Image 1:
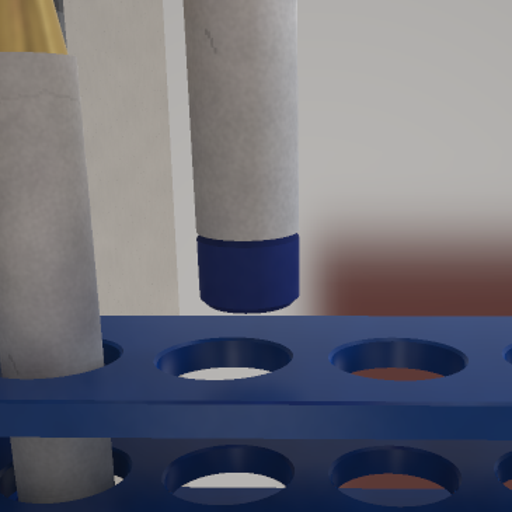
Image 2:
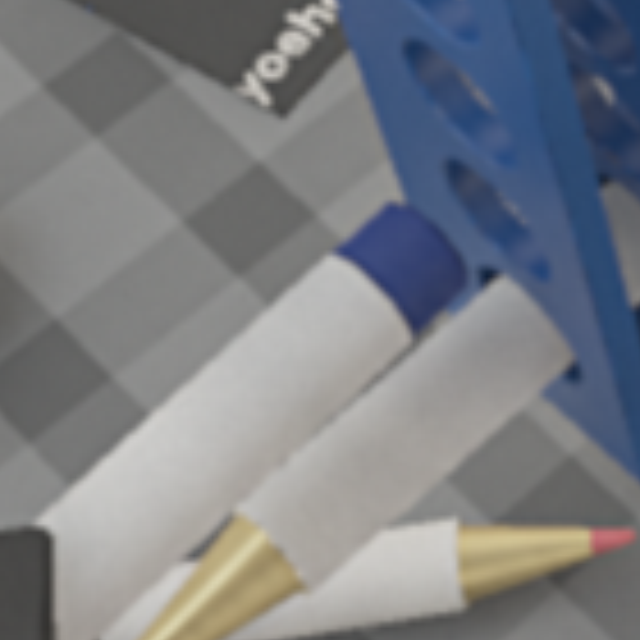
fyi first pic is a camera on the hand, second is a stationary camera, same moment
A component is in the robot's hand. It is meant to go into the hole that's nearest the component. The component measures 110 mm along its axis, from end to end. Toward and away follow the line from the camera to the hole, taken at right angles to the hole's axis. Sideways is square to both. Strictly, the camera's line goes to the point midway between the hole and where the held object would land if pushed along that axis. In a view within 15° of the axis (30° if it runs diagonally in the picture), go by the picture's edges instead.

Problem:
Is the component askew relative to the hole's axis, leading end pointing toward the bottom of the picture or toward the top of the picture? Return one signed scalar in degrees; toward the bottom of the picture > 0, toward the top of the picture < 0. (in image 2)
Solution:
-3
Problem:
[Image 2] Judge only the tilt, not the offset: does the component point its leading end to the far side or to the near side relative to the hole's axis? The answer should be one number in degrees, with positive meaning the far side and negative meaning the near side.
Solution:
2
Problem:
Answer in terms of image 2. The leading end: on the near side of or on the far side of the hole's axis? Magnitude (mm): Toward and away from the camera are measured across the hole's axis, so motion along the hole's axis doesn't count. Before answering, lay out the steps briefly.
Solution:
Image 2: leading end at [431, 241], hole at [496, 220]
Image 1: leading end at [250, 300], hole at [224, 356]
Let g be the gap along the axis, d the offset away from image 2's camera, and s the offset downward in image 2
s ≈ -3.4 mm
In image 2 it looks 7.7 mm out along the axis: 0.97 g + 0.24 d = 7.7
In image 1 it looks 4.4 mm across the axis (right is positive): -0.76 d - 0.65 s = 4.4
Solving: g = 8.7 mm, d = -2.9 mm
=> 2.9 mm to the near side
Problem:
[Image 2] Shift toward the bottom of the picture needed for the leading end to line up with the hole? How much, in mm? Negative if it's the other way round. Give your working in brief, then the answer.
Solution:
Leading end at [431, 241], hole at [496, 220]
Gap along the axis ≈ 8.7 mm
Pushed straight in, it lands at [483, 197]
Its miss has a component of 26.0 px toward the top of the picture
Scale that way ≈ 7.64 px/mm
Offset = 26.0 / 7.64 = 3.4 mm
=> 3.4
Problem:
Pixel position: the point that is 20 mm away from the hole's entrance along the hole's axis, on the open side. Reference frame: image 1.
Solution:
[218, 228]
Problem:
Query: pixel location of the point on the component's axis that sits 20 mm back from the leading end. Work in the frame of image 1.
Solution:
[245, 168]
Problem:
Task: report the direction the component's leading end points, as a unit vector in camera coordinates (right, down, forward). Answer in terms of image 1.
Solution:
[0.00, 0.94, 0.34]
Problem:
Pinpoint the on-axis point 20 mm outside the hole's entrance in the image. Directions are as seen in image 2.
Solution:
[376, 322]
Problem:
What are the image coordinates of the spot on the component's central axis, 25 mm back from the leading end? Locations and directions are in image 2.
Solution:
[284, 378]
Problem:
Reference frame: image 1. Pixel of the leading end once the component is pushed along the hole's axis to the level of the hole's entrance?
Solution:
[251, 354]
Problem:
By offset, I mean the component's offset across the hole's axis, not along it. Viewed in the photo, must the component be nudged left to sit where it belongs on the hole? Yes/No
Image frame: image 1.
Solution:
Yes
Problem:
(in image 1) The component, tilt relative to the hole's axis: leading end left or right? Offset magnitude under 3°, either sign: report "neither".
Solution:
neither
